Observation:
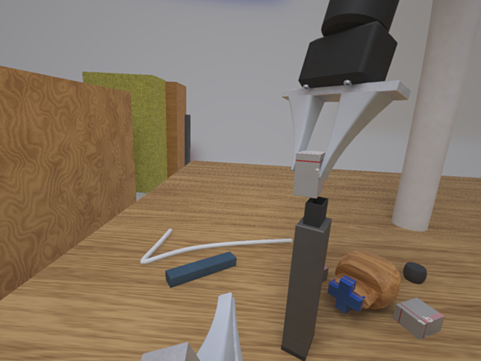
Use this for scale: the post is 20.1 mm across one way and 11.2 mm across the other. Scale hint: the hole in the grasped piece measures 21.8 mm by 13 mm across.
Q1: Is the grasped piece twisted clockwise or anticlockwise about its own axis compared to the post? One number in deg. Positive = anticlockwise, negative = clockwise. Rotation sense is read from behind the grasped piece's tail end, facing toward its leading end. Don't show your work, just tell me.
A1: +3
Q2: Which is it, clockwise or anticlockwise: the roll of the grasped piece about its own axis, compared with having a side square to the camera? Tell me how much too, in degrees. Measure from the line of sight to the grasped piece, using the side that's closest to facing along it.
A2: Clockwise, 11 degrees
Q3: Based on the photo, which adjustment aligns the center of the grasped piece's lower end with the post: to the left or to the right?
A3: Right
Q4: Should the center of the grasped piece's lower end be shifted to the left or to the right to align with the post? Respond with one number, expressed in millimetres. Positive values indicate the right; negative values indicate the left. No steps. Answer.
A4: +6.7
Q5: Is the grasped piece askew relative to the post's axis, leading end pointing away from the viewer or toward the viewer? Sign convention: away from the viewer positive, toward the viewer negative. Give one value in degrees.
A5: -2
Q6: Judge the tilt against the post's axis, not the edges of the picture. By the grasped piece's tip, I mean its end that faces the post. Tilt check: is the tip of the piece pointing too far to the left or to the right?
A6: right
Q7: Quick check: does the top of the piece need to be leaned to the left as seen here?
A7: No.
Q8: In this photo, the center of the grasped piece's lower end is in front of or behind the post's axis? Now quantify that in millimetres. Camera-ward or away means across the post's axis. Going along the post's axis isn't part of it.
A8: Hard to tell from this view: somewhere between 0.0 mm and 11.0 mm behind. I'd look again from closer, or from another side.
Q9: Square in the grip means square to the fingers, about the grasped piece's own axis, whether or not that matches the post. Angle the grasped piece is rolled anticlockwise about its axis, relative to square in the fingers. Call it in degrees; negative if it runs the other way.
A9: +32
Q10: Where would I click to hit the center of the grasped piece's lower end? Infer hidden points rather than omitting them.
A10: [308, 192]
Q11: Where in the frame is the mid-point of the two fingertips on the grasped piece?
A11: [307, 175]
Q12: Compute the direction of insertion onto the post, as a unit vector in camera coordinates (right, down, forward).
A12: [-0.05, 0.97, 0.25]
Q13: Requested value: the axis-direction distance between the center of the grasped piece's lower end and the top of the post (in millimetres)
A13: 3.0 mm
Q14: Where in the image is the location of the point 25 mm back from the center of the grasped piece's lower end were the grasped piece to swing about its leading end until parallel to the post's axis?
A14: [312, 158]
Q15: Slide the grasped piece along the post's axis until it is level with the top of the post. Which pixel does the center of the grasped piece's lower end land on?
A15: [308, 196]
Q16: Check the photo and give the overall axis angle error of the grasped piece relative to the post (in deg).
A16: 3 degrees
